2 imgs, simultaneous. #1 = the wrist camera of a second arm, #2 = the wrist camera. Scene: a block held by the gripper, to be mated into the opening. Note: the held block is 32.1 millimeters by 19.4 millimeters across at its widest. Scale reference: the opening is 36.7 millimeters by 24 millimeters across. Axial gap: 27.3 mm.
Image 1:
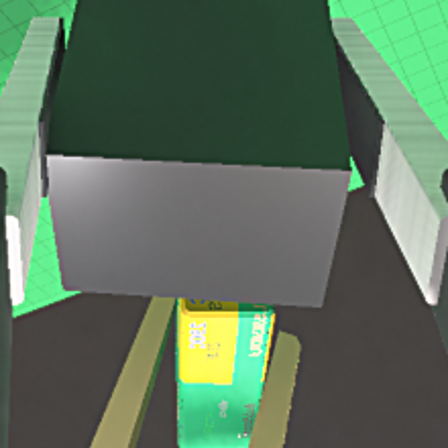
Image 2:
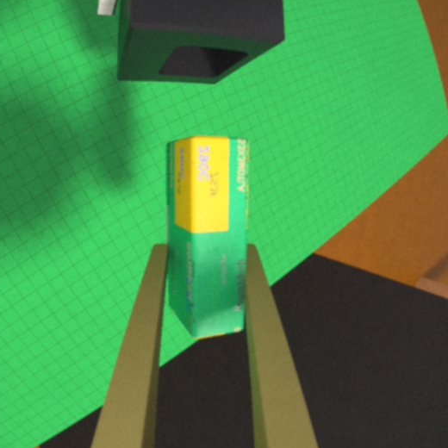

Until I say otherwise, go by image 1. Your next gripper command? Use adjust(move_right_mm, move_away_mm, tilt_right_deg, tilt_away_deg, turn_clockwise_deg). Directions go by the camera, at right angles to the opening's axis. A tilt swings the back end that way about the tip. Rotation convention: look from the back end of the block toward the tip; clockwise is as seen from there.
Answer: adjust(-1.6, 0.2, 0, 0, -4)
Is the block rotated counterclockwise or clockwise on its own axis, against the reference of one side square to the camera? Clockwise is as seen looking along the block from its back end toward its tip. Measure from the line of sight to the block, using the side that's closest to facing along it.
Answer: Clockwise
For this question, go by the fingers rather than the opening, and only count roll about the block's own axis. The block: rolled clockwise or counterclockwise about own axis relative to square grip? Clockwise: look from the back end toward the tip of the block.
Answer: Clockwise
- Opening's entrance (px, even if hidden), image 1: [221, 165]
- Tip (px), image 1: [223, 248]
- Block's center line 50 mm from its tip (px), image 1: [214, 361]
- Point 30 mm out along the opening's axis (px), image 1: [216, 253]
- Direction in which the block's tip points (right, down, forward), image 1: [-0.03, -0.75, -0.66]
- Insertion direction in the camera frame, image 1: [-0.03, -0.75, -0.66]
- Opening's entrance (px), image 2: [199, 63]
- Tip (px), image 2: [203, 139]
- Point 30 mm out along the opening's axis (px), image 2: [199, 147]
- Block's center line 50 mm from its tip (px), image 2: [203, 279]
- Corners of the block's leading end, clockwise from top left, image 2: [167, 142], [193, 135], [247, 137], [210, 142]
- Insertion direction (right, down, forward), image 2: [0.00, -0.98, -0.22]
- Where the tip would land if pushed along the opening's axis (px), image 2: [203, 64]
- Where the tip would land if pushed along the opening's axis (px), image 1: [229, 166]
